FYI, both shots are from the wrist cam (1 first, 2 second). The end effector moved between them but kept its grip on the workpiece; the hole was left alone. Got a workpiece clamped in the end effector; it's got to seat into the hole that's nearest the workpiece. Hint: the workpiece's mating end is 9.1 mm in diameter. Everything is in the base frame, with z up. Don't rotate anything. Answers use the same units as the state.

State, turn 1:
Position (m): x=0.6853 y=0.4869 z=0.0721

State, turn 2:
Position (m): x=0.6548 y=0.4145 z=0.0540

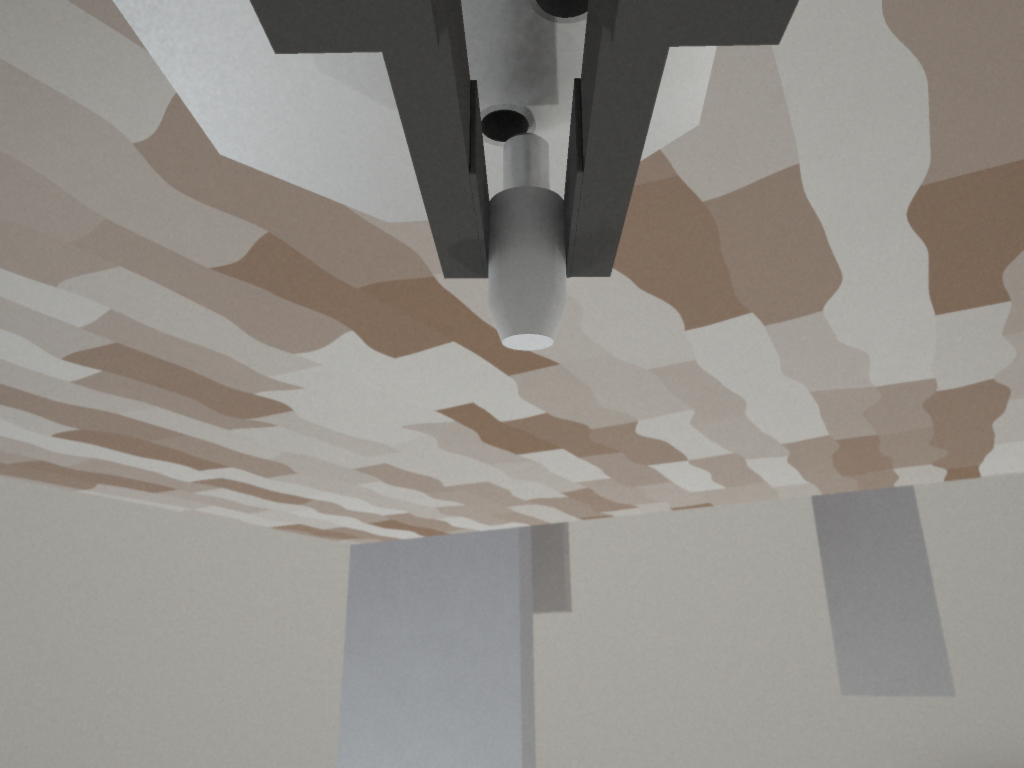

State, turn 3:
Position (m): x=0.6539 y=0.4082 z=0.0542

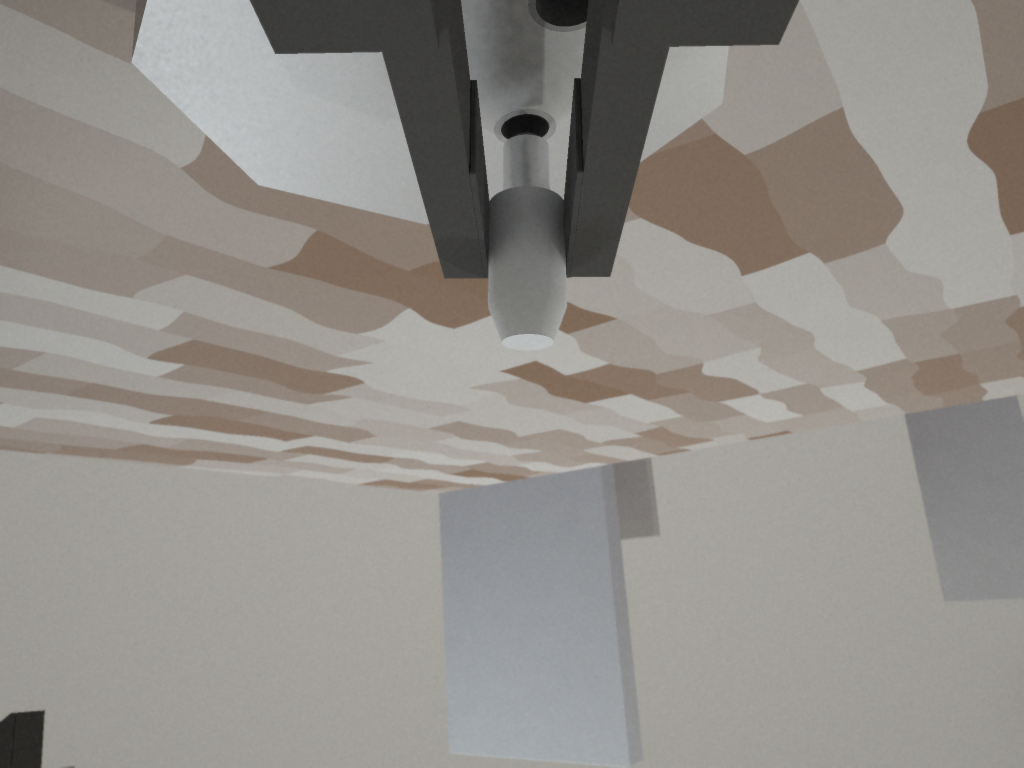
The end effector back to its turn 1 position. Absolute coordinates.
x=0.6853 y=0.4869 z=0.0721
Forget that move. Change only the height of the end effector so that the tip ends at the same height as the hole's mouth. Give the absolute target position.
x=0.6539 y=0.4082 z=0.0513
